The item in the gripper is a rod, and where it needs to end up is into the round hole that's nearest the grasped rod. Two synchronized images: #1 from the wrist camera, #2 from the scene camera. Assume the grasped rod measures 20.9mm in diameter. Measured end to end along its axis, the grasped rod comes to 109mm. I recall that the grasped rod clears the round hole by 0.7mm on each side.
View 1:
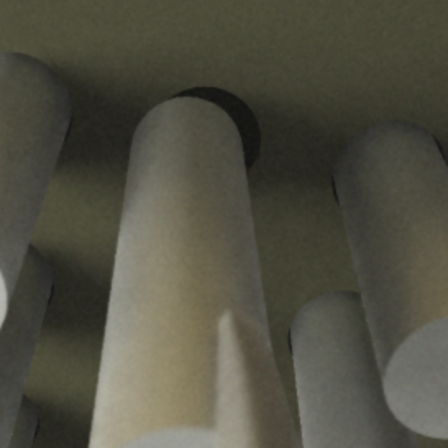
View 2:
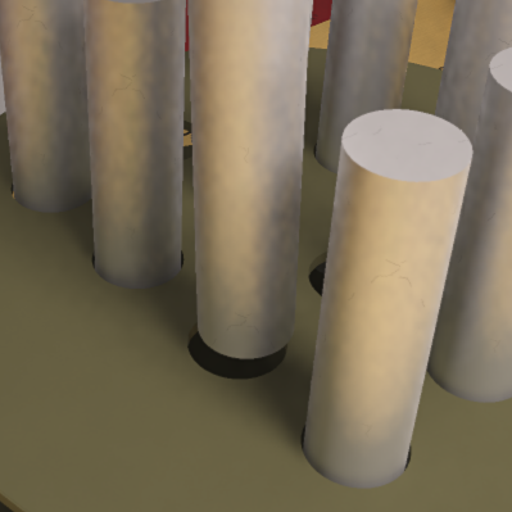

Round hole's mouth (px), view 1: (204, 144)
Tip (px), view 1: (186, 153)
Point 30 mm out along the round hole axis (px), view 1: (202, 207)
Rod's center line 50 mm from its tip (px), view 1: (186, 265)
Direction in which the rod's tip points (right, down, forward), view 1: [0.02, -0.57, 0.82]
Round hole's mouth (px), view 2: (237, 343)
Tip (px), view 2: (246, 323)
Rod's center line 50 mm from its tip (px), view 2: (247, 130)
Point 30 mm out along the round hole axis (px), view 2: (243, 238)
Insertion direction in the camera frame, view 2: [-0.02, 0.78, 0.63]
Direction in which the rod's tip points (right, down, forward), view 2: [0.03, 0.77, 0.64]
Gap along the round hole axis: 9.0 mm
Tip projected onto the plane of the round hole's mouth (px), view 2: (244, 353)
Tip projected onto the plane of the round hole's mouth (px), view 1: (187, 136)
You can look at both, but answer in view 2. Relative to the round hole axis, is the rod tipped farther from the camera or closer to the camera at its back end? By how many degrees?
Closer, 1°
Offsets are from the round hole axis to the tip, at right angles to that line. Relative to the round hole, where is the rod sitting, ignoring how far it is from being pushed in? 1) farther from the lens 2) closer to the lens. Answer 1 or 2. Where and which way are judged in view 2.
2
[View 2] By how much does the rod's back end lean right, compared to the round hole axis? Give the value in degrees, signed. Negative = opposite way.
-3
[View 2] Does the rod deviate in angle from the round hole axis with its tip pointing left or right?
Right
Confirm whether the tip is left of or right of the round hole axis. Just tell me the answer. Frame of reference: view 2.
Right
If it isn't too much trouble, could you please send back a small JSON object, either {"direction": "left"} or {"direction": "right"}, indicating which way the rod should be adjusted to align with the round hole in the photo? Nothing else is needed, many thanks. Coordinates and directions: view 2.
{"direction": "left"}
